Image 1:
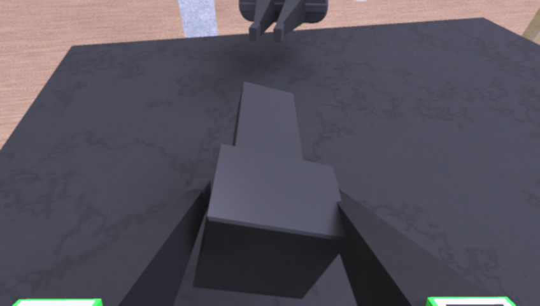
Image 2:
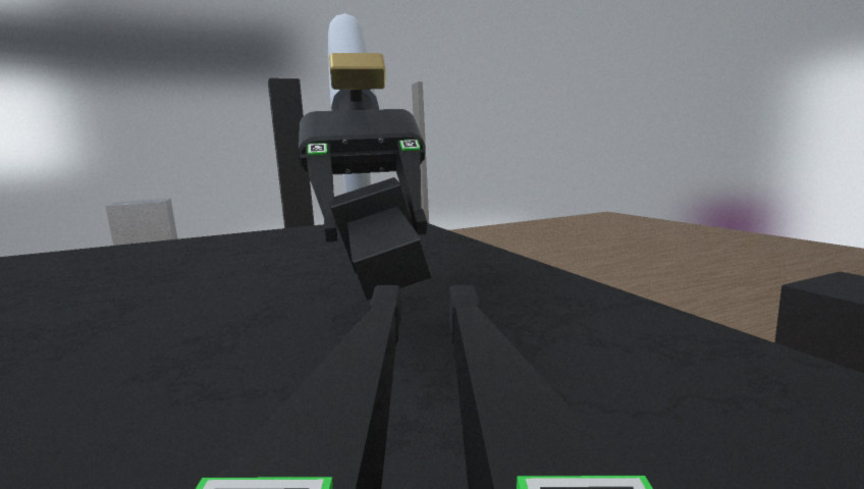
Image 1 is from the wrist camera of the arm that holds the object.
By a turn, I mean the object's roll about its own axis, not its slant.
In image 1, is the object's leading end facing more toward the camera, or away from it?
away
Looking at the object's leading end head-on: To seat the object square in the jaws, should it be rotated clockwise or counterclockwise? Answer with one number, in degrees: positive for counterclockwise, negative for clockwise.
-14.8
